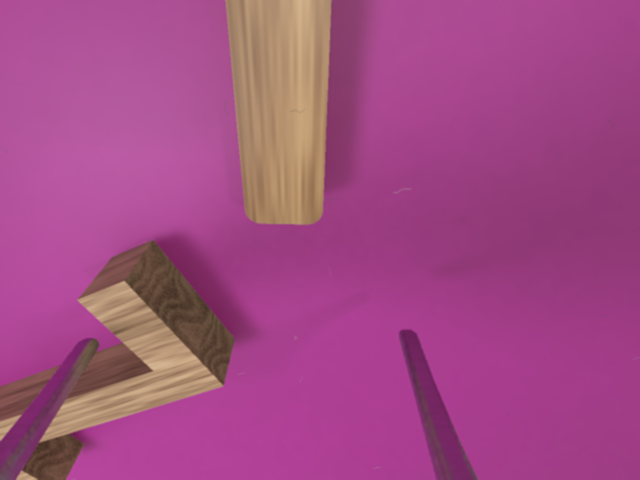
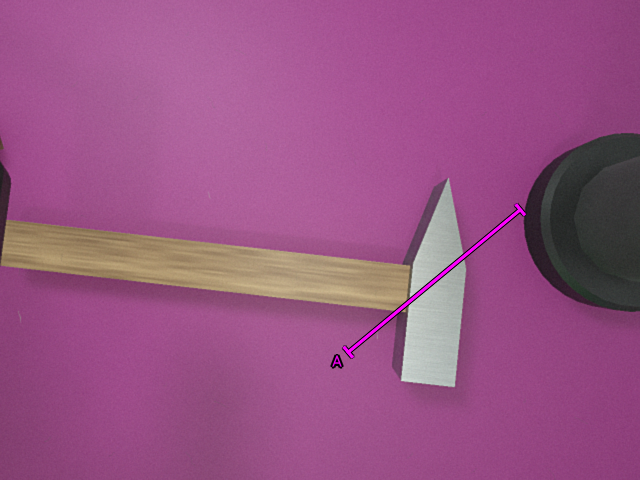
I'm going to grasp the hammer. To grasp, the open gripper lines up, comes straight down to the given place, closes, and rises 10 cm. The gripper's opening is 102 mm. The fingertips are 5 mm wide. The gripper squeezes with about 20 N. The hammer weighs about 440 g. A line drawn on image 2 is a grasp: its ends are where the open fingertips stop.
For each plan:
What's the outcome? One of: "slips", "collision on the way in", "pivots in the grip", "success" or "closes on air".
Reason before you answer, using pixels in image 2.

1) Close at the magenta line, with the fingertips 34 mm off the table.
Open fingertips: (348, 352) and (520, 209)
Way in: clear.
Between the pads: nothing. They close 9 mm short of it.
Answer: closes on air
